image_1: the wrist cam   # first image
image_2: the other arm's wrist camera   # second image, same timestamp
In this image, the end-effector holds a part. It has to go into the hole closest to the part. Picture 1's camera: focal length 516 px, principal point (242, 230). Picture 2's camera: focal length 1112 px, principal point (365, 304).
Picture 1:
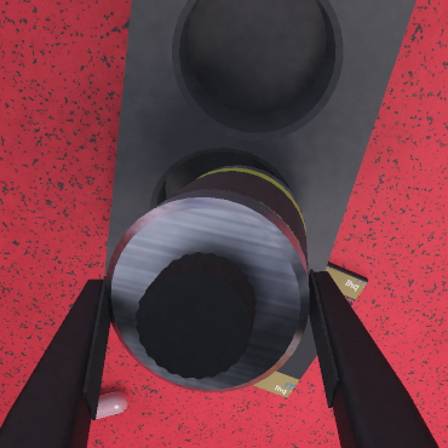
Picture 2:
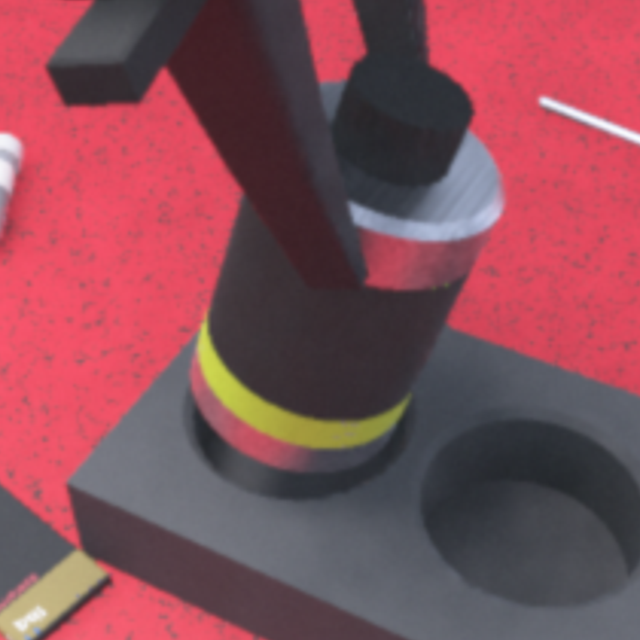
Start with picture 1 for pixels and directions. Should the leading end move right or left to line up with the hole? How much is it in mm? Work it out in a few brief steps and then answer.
Leading end at (238, 231), hole at (223, 218)
Gap along the axis ≈ 10.0 mm
Pushed straight in, it lands at (239, 218)
Its miss has a component of 16.1 px right
Scale that way ≈ 2.84 px/mm
Offset = 16.1 / 2.84 = 5.7 mm
Answer: Left, 5.7 mm

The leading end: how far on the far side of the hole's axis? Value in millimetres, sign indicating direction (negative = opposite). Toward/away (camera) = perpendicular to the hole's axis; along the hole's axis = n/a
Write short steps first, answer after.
Picture 1: leading end at (238, 231), hole at (223, 218)
Picture 2: leading end at (292, 394), hole at (300, 406)
Let g be the gap along the axis, d the offset away from picture 1's camera, and s the offset to the right in picture 1
s ≈ 5.7 mm
In picture 1 it looks 3.8 mm out along the axis: 0.45 g + 0.89 d - 0.03 s = 3.8
In picture 2 it looks 2.5 mm out along the axis: 0.66 g + 0.28 d - 0.7 s = 2.5
Solving: g = 10.1 mm, d = -0.6 mm
Answer: -0.6

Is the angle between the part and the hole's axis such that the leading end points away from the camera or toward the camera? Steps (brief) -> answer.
Leading end at (238, 231)
50 mm back along its center line: (215, 279)
If it were straight, that would be at (233, 325)
The difference has a component of 40.6 px toward the camera
At about 3.33 px/mm, that's 40.6 / 3.33 = 12.2 mm
Its back end leans asin(12.2 / 50) = 14° that way, so its leading end points away from the camera
Answer: Away

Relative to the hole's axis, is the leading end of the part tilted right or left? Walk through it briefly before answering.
Leading end at (238, 231)
50 mm back along its center line: (215, 279)
If it were straight, that would be at (233, 325)
The difference has a component of 22.2 px left
At about 4.07 px/mm, that's 22.2 / 4.07 = 5.5 mm
Its back end leans asin(5.5 / 50) = 6° that way, so its leading end points right
Answer: Right
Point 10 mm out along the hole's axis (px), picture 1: (221, 231)
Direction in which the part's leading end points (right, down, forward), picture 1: [0.11, -0.23, 0.97]
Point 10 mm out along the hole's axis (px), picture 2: (300, 375)
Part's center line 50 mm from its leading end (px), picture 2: (363, 215)
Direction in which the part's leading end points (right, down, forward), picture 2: [-0.30, 0.71, 0.64]
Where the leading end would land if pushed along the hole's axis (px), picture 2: (293, 425)

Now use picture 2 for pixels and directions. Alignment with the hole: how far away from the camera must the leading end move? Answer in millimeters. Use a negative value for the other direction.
5.5

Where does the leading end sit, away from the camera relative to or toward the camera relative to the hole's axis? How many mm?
Toward, 5.5 mm
